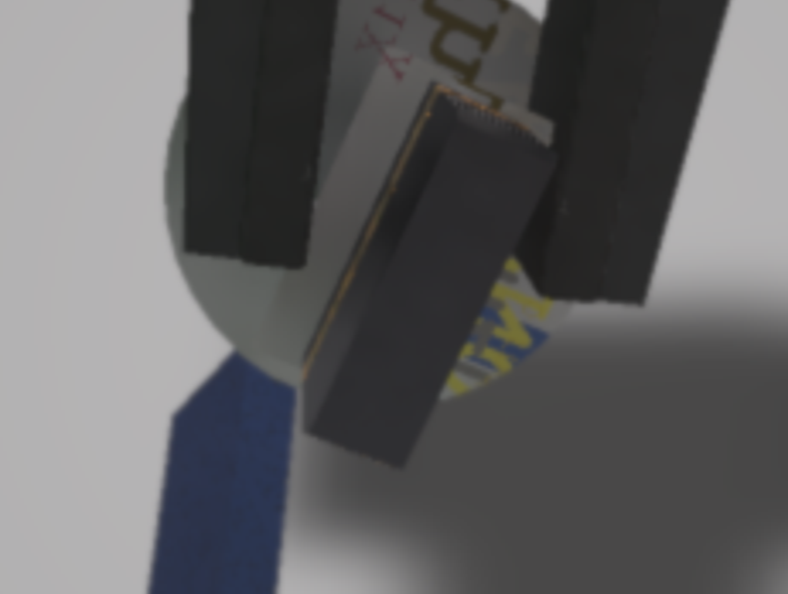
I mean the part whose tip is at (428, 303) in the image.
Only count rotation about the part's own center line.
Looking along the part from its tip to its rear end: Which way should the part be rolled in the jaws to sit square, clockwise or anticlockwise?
Anticlockwise
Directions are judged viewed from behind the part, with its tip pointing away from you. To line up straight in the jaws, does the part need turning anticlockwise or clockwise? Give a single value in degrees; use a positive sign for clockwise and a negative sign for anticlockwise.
17
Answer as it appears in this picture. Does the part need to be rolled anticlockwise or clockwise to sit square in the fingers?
Anticlockwise
